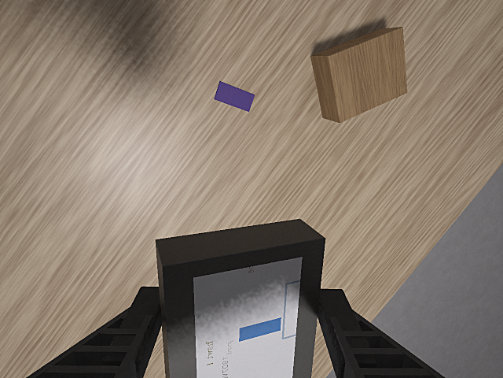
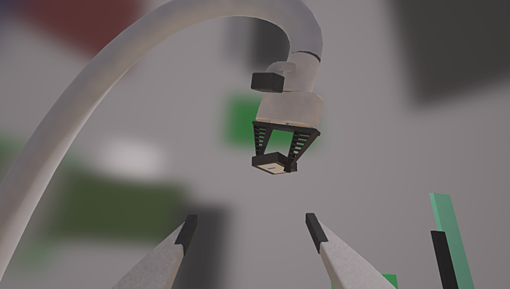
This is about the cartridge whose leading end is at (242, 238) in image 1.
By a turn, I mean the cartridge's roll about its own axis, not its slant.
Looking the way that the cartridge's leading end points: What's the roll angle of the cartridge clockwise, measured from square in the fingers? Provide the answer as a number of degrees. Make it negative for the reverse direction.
21
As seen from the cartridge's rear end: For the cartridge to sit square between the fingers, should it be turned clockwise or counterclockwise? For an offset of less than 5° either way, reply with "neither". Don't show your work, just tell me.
Counterclockwise
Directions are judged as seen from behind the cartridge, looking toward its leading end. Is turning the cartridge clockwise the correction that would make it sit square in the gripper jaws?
No
